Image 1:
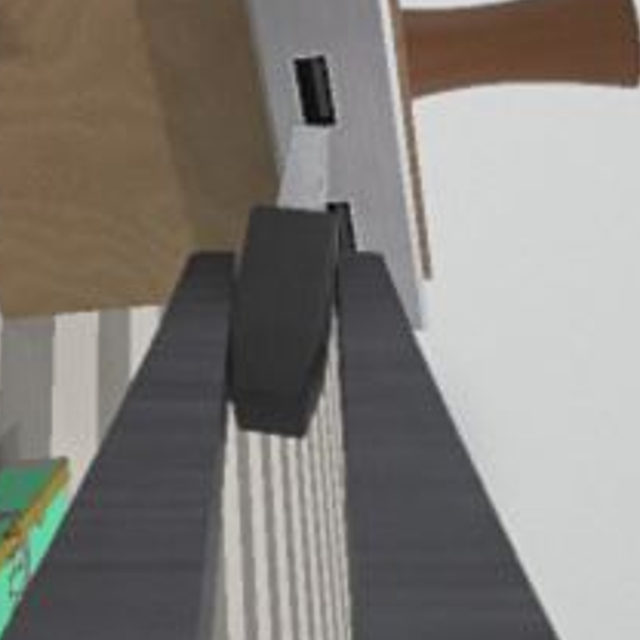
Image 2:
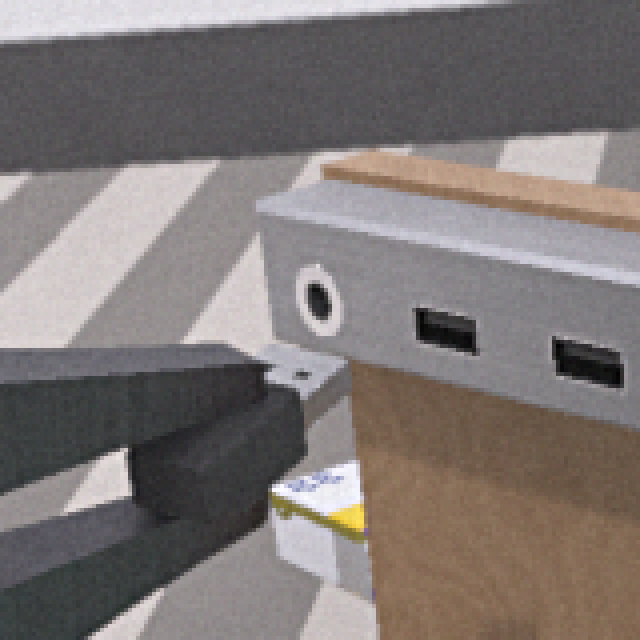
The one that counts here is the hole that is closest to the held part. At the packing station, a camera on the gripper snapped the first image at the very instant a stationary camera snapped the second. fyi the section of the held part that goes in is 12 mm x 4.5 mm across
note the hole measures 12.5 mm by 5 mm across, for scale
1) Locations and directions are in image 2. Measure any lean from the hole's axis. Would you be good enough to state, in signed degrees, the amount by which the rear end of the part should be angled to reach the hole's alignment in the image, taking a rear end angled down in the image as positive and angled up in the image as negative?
-15°
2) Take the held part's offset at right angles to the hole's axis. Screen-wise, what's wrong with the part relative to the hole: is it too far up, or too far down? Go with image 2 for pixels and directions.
It's too far up on the screen.
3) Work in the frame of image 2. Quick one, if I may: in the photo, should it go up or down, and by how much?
Down, 1.3 mm
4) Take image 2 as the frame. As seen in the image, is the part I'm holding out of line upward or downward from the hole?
upward
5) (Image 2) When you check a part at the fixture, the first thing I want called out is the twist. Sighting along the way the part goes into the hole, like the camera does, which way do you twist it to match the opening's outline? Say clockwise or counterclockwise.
counterclockwise
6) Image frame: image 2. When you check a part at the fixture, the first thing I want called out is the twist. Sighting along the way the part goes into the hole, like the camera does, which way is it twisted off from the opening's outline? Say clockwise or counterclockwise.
clockwise
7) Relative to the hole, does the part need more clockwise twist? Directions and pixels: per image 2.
No.
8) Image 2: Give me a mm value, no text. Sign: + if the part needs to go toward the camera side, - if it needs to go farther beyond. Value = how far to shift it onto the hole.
3.4
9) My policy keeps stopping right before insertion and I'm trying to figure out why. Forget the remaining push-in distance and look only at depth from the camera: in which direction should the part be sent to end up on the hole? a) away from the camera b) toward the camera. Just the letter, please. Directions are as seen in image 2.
b
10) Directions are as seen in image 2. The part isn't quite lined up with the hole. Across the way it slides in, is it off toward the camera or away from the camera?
away
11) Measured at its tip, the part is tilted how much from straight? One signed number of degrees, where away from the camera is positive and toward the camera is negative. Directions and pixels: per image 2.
+12°
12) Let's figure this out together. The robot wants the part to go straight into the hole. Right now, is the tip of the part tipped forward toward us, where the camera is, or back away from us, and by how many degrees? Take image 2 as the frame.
Back away from us, 12 degrees.
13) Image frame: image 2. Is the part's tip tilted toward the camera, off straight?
No.
